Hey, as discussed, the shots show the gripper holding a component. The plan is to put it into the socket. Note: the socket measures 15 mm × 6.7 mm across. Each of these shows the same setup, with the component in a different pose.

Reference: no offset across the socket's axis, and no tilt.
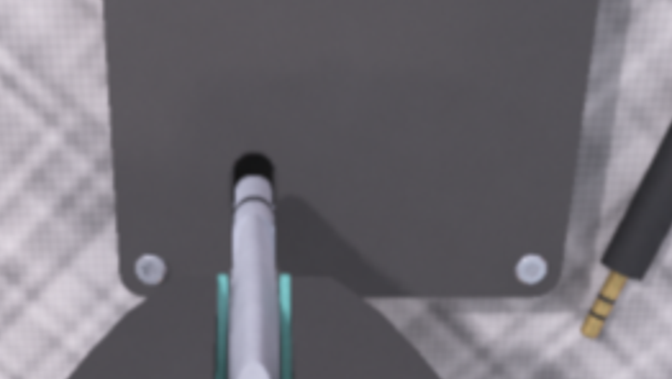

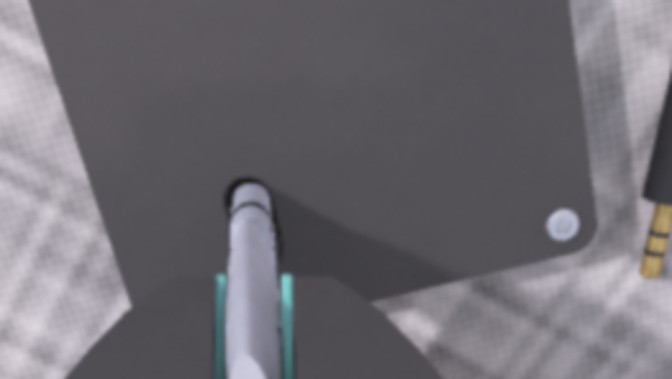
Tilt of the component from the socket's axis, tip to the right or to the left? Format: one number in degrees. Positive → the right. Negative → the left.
0.2

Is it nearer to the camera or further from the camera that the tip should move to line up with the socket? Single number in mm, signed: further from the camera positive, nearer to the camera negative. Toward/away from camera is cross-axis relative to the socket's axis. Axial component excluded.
0.5

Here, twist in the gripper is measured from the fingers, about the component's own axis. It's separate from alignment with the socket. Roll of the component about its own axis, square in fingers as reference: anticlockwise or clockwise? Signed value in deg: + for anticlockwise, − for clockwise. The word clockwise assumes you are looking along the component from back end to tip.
7.7

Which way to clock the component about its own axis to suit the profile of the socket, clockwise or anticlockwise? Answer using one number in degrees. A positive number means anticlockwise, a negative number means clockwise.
7.0
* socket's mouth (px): (254, 225)

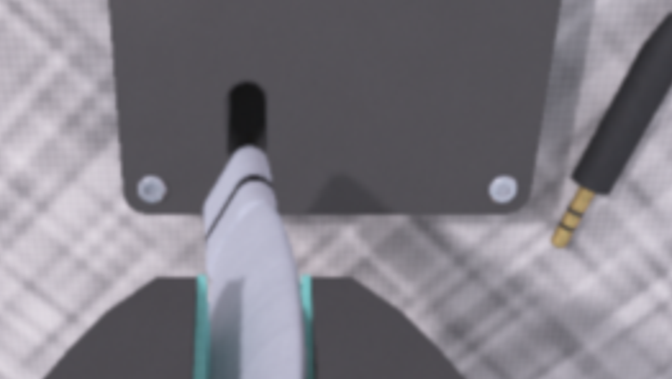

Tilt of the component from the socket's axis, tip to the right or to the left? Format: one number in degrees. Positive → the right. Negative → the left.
-3.7

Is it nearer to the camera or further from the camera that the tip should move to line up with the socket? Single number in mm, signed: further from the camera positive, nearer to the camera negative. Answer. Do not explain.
0.8

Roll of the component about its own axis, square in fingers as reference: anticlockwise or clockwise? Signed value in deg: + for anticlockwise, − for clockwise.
-30.5

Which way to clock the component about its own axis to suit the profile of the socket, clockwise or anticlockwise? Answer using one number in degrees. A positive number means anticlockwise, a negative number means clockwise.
30.5
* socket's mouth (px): (246, 125)

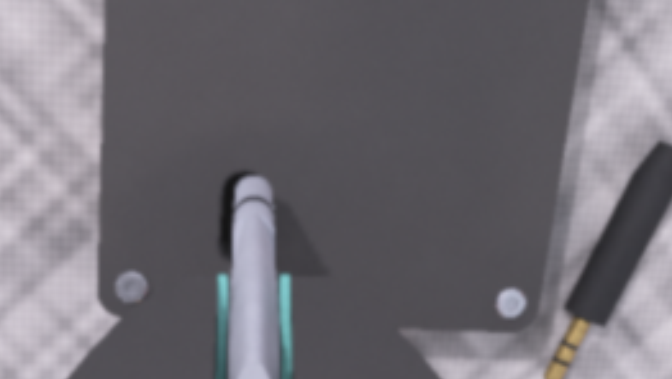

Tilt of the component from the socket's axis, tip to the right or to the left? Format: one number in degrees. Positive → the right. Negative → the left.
6.1

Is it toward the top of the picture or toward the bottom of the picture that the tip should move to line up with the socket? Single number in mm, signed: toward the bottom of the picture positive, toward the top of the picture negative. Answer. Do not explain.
1.4

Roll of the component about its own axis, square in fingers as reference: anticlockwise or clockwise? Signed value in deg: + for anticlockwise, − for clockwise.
0.1

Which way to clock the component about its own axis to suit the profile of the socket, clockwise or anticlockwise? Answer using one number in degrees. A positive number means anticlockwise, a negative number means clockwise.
-4.6
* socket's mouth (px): (242, 219)

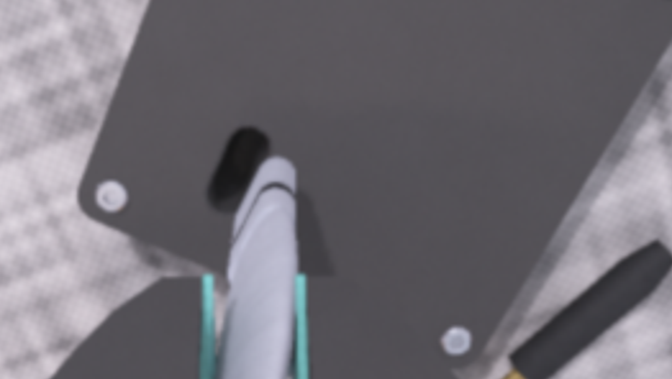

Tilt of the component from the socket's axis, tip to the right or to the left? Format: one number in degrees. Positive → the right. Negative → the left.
1.6

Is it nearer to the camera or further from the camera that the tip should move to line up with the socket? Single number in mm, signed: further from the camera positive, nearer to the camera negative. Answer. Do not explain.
-0.7

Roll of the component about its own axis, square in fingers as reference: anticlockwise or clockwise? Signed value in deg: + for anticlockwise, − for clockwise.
-25.6

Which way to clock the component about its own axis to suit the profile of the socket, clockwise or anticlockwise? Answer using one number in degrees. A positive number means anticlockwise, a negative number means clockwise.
1.7
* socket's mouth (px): (238, 172)

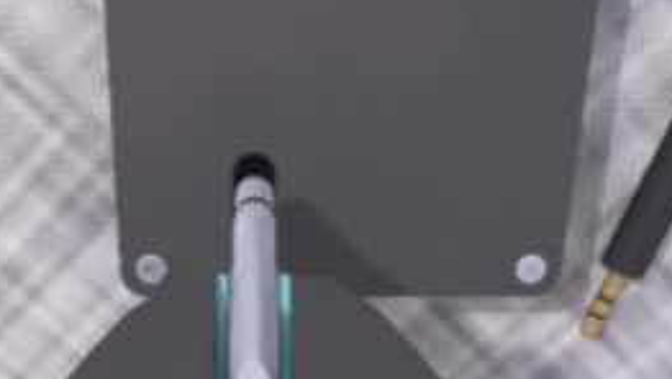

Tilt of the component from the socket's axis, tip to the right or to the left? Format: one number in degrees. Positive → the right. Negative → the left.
0.2

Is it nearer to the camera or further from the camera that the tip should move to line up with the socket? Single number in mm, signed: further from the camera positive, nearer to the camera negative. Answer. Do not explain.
0.0

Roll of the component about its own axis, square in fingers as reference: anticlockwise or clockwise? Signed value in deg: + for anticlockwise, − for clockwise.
0.0

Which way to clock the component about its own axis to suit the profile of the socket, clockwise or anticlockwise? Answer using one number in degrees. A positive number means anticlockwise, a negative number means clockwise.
0.0
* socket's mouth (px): (254, 199)

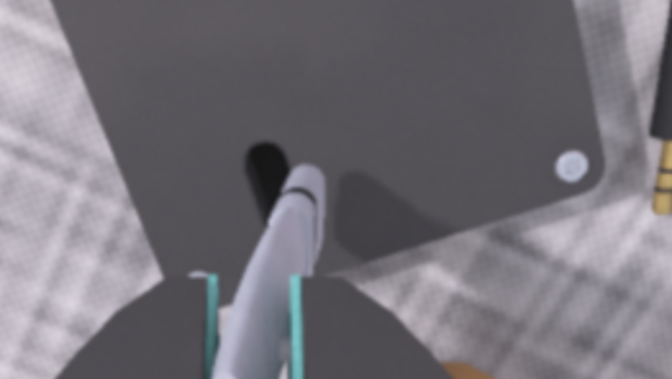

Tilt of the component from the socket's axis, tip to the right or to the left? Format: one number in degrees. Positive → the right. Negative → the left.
10.1

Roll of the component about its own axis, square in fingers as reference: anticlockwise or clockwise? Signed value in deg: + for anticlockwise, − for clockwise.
0.3

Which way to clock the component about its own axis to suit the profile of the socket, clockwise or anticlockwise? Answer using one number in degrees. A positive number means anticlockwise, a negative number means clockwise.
18.9
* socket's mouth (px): (274, 187)
